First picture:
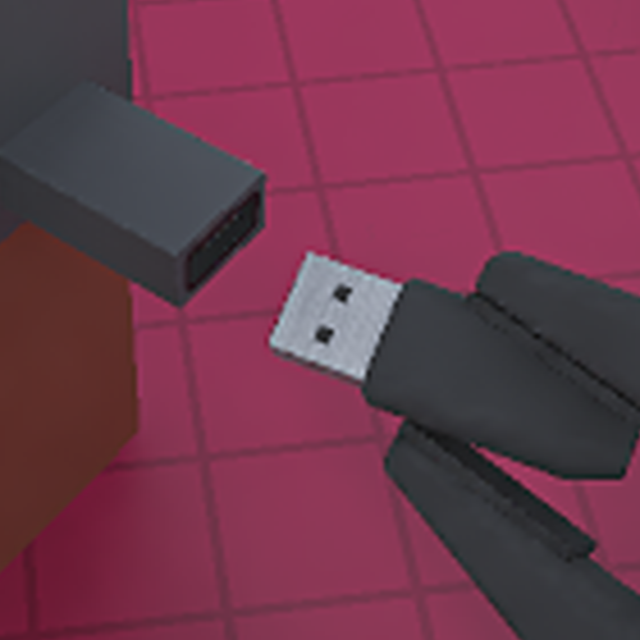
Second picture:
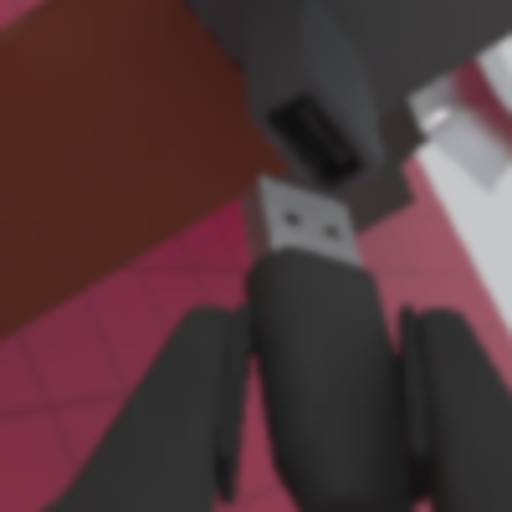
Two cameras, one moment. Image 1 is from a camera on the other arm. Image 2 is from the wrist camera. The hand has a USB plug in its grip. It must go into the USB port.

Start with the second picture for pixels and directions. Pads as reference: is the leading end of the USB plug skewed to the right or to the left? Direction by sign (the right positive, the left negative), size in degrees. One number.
-10
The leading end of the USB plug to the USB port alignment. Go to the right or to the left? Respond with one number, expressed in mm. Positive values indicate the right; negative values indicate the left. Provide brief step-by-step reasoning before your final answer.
Leading end at (293, 202), USB port at (317, 142)
Gap along the axis ≈ 10.0 mm
Pushed straight in, it lands at (289, 155)
Its miss has a component of 29.2 px to the left
Scale that way ≈ 8.22 px/mm
Offset = 29.2 / 8.22 = 3.6 mm
=> +3.6
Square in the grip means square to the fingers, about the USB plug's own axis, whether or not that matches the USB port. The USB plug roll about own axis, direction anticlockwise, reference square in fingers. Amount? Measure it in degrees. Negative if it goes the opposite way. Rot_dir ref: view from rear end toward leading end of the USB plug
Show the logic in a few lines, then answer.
Across its leading end, its midline runs from (249, 187) to (336, 217)
Square in the fingers, that would run from (241, 208) to (344, 197)
So it's rolled about 33° clockwise
=> -33
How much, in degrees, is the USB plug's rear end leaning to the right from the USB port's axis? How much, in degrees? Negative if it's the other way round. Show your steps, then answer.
Leading end at (293, 202)
30 mm back along its center line: (339, 417)
If it were straight, that would be at (309, 384)
The difference has a component of 26.0 px to the right
At about 10.36 px/mm, that's 26.0 / 10.36 = 2.5 mm
Its rear end leans asin(2.5 / 30) = 5° that way, so its leading end points to the left
=> +5
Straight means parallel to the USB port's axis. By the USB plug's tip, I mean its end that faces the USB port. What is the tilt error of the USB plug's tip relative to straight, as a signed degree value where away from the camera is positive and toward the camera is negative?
-10°
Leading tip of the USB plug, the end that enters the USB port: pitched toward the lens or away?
Toward the lens
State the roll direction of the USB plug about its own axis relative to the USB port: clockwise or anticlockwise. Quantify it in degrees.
24° anticlockwise
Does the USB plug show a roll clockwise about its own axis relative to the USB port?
no
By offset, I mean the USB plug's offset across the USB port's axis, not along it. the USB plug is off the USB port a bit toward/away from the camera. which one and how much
away, 1.5 mm
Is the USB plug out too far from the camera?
Yes
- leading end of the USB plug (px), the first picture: (289, 303)
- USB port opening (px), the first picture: (222, 240)
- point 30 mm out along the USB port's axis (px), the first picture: (442, 361)
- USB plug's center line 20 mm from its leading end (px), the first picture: (453, 363)
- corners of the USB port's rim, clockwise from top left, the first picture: (189, 257), (254, 195), (254, 224), (190, 285)
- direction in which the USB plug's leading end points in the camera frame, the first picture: [-0.89, -0.31, 0.32]
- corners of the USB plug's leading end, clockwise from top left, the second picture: (259, 174), (346, 204), (326, 229), (239, 200)
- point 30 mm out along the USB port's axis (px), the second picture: (337, 301)
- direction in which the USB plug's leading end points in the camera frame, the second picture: [-0.19, -0.67, 0.71]
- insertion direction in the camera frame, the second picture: [-0.09, -0.54, 0.83]
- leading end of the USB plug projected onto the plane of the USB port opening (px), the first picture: (220, 264)
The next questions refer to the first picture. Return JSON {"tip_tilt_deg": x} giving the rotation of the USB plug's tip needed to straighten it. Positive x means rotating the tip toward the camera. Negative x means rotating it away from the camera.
{"tip_tilt_deg": -7}
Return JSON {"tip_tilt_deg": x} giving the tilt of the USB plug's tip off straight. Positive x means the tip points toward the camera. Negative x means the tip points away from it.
{"tip_tilt_deg": 7}
